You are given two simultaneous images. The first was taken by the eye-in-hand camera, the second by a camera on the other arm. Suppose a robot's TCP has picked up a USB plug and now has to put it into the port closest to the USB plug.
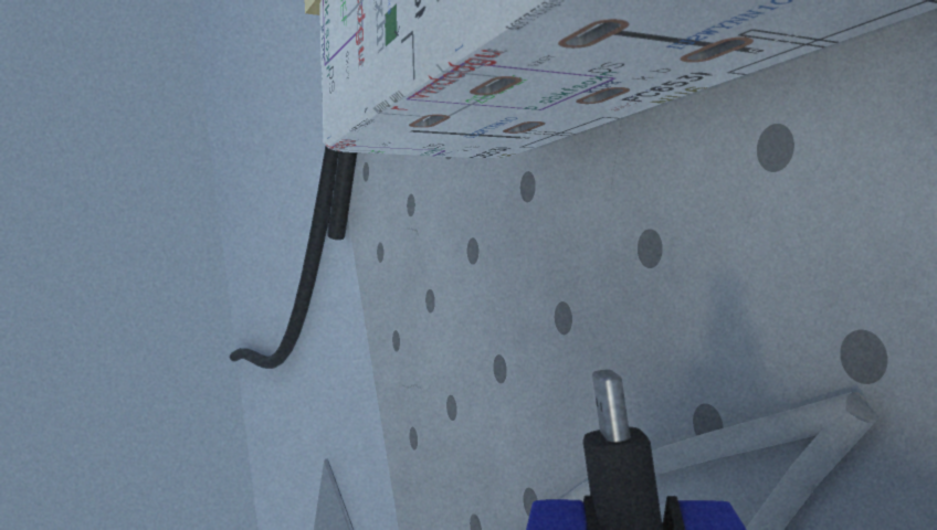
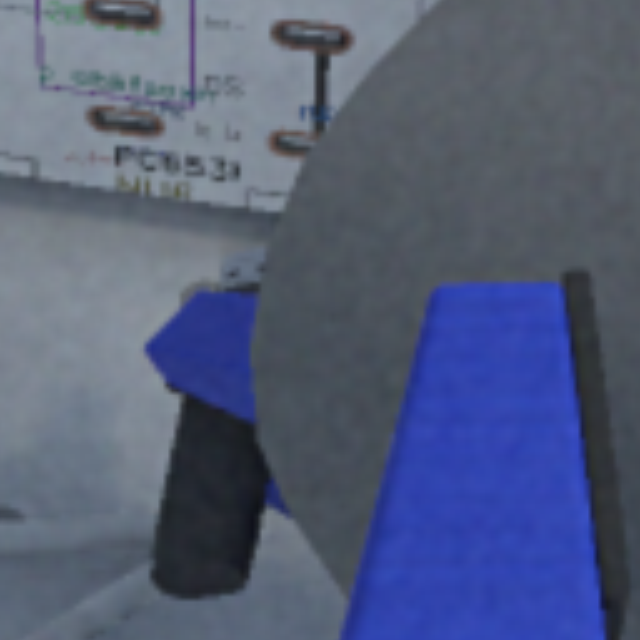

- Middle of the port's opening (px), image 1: (592, 34)
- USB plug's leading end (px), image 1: (606, 373)
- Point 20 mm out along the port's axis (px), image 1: (599, 209)
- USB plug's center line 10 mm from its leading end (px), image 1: (618, 462)
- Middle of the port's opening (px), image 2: (311, 36)
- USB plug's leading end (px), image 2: (257, 254)
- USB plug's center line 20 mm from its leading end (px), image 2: (231, 400)
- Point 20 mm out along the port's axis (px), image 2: (285, 143)
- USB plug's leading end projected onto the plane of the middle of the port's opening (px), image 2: (311, 36)
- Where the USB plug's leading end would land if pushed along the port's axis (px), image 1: (592, 34)

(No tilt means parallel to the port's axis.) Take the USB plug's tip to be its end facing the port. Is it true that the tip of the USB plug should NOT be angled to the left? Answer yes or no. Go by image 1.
yes

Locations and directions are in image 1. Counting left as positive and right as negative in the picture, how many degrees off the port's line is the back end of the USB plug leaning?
-6°

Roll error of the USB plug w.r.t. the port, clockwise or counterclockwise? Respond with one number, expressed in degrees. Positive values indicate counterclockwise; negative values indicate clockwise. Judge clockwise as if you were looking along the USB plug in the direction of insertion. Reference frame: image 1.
27

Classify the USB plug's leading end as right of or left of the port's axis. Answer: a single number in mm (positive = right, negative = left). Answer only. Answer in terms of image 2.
0.0
